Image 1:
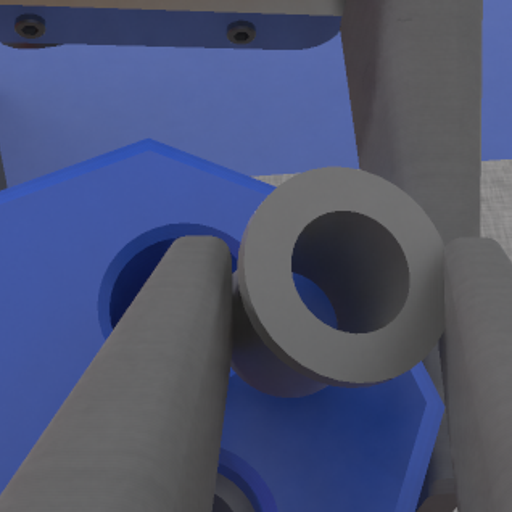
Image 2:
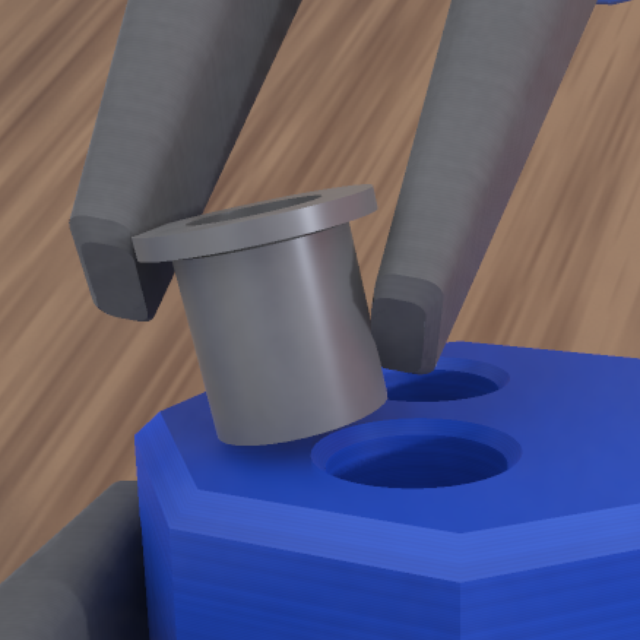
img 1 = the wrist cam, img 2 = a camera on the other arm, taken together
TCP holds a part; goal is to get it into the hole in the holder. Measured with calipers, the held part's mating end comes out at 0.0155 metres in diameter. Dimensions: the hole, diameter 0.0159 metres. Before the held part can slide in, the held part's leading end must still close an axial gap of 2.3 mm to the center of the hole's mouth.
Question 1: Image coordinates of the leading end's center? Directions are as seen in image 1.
[285, 324]
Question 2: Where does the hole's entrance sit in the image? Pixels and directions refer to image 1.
[185, 303]
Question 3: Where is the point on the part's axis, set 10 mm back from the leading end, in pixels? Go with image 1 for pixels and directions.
[318, 297]
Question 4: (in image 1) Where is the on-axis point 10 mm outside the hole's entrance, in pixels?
[192, 274]
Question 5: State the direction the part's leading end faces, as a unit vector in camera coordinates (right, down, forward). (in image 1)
[-0.38, 0.41, 0.83]
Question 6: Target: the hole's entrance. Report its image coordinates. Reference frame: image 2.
[416, 450]
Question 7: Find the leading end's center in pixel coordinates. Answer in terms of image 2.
[303, 414]
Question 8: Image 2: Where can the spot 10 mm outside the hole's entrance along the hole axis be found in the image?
[415, 338]
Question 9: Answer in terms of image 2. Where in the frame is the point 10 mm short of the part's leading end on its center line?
[277, 306]
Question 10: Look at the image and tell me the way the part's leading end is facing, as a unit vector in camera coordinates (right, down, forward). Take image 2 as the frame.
[0.20, 0.96, 0.21]
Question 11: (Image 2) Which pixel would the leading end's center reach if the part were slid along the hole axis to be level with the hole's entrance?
[304, 438]
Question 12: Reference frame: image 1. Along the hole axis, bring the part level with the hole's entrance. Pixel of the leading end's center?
[282, 330]
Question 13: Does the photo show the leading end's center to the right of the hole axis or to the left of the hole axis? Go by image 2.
Left
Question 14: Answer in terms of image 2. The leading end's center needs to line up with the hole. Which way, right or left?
Right
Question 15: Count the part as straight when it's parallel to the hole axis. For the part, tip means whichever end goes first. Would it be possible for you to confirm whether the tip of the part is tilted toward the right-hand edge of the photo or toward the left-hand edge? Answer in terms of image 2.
It is tilted toward the right-hand edge.
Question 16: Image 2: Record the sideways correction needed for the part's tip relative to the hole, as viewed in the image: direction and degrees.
Left, 11°
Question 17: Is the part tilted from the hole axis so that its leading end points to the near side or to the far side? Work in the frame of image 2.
Near side
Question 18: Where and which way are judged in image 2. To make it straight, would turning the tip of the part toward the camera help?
No
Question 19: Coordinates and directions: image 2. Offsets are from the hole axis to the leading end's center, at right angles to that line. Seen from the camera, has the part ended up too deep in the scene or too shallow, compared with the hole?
Too deep
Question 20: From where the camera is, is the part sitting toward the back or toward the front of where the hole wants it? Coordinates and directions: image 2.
back
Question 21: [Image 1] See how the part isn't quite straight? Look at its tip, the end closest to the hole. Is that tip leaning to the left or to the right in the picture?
Left
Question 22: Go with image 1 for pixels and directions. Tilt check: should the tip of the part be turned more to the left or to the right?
right
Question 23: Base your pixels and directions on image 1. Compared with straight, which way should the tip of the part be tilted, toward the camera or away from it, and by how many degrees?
Away from the camera, 3°
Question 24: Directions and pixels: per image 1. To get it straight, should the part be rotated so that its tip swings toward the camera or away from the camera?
Away from the camera
